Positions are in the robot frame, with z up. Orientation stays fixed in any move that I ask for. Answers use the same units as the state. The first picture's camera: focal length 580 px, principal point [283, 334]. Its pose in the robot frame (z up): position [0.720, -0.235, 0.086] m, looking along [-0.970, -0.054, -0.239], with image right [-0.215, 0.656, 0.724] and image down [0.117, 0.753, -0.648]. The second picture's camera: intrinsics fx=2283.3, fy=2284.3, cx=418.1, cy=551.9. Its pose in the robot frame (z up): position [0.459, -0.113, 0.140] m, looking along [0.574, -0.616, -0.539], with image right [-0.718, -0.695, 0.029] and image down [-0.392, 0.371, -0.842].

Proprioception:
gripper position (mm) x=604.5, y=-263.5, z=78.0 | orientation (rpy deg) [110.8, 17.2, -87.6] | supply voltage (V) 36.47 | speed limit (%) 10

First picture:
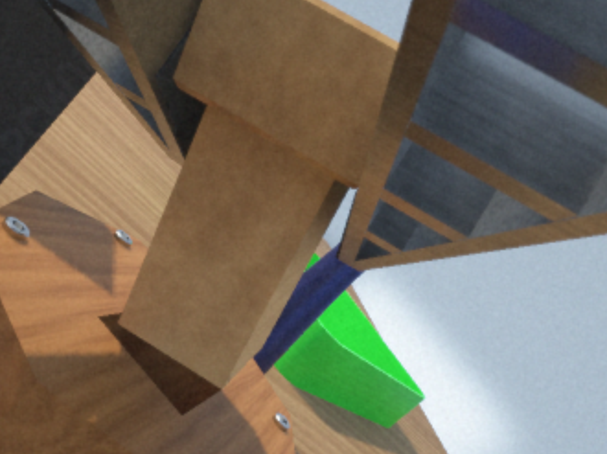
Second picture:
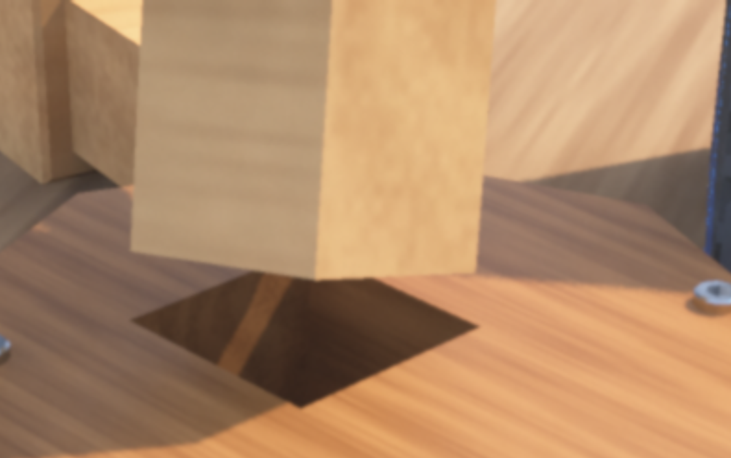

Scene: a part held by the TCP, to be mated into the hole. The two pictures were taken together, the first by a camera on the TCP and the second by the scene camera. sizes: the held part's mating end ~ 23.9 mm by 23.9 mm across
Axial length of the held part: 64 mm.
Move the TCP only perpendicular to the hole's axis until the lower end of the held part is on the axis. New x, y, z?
x=605.5, y=-264.6, z=78.0
